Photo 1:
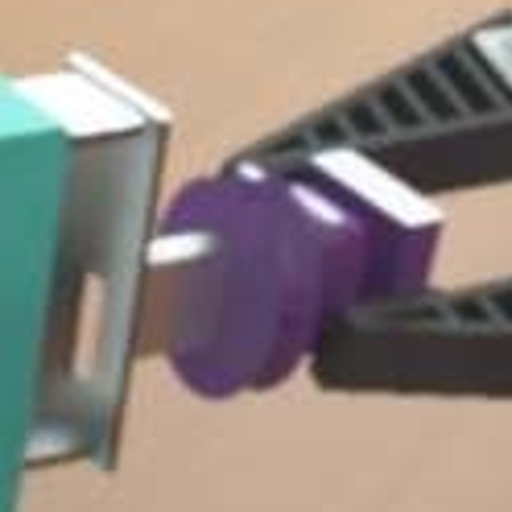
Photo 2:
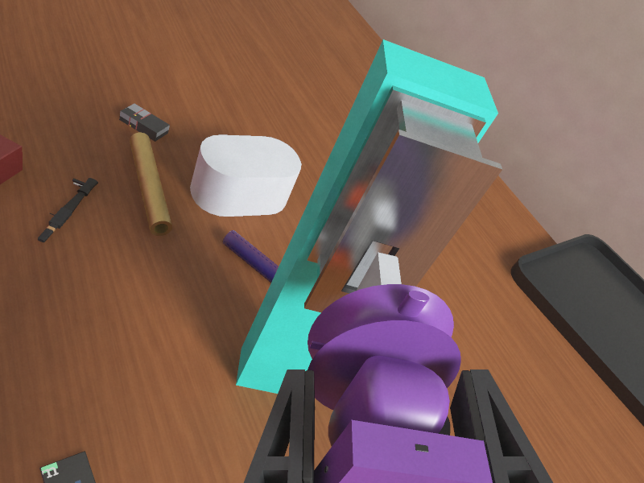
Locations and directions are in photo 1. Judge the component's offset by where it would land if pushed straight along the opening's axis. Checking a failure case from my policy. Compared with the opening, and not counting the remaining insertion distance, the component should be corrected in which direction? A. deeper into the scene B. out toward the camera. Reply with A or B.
A

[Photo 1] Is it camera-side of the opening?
Yes.

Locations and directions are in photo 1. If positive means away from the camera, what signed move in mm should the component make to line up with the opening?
+2 mm

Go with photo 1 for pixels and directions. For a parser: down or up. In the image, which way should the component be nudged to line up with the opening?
down

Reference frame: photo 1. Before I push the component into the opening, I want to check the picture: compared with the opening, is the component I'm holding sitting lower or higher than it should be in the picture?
higher

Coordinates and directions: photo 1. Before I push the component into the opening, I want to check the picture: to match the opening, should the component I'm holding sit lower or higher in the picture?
lower
